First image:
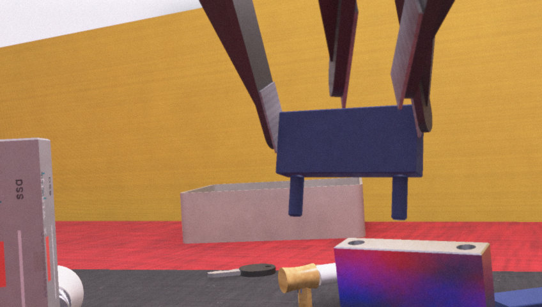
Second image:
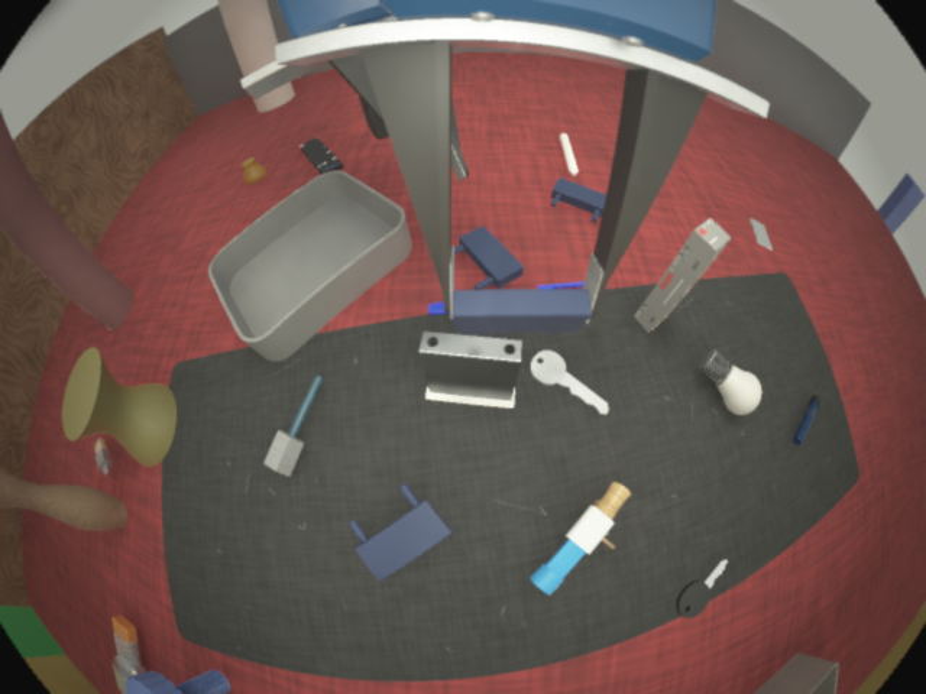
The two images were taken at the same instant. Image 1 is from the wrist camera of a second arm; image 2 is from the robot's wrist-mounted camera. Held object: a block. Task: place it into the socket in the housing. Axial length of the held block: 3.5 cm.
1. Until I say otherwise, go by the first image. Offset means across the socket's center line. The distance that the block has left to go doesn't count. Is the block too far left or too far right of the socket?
left
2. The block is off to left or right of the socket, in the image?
Left
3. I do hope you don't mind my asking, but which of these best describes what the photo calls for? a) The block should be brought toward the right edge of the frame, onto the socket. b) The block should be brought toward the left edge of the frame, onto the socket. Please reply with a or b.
a
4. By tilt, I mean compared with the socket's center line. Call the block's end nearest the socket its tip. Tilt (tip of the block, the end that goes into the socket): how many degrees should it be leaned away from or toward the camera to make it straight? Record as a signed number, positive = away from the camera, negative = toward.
17°
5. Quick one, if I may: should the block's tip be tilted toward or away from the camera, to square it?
Away
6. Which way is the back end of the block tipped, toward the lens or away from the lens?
Away from the lens
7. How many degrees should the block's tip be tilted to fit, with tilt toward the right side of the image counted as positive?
8°
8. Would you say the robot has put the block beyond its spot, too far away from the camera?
Yes
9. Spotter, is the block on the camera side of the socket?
No
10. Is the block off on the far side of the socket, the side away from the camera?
Yes
